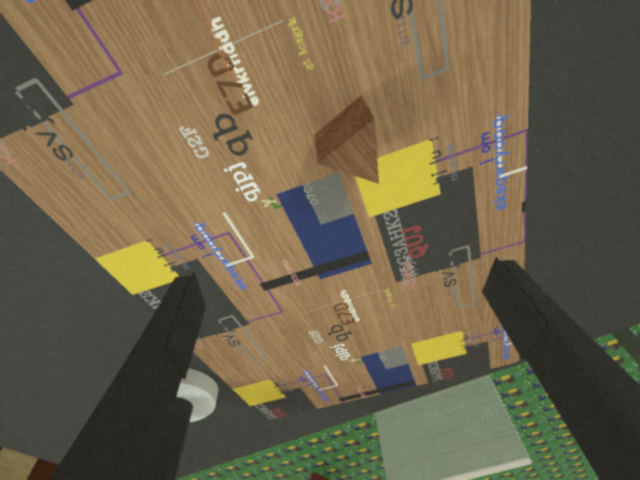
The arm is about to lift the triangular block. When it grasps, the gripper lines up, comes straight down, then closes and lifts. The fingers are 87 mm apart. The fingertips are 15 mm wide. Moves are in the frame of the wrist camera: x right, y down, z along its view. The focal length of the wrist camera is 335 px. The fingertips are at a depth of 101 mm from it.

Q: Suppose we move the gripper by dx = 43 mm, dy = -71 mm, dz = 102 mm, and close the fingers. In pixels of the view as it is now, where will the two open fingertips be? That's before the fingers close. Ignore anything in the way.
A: (331, 146) and (473, 141)

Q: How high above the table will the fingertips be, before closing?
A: 19 mm

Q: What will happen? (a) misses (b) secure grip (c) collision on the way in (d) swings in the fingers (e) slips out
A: c
